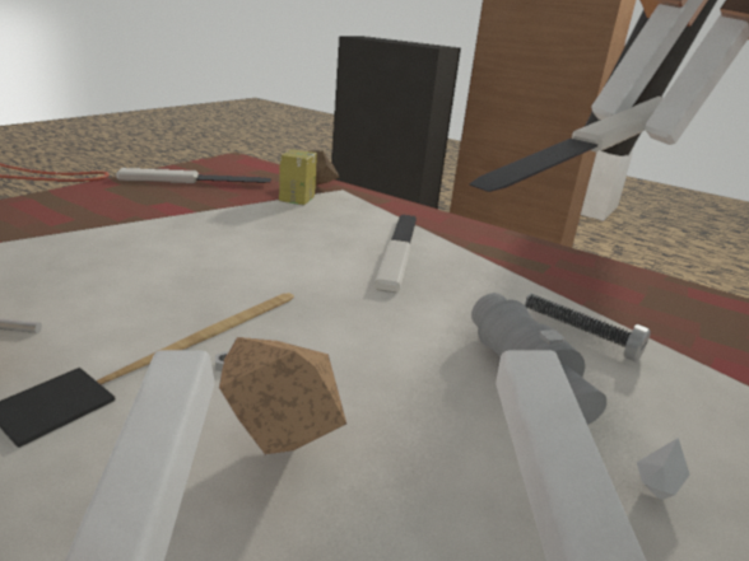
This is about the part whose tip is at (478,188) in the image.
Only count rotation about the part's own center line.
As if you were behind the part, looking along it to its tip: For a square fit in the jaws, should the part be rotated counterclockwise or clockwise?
Counterclockwise

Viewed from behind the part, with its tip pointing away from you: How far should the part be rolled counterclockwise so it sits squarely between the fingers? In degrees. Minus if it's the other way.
+9

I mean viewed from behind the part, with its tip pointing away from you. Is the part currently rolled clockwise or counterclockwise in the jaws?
Clockwise
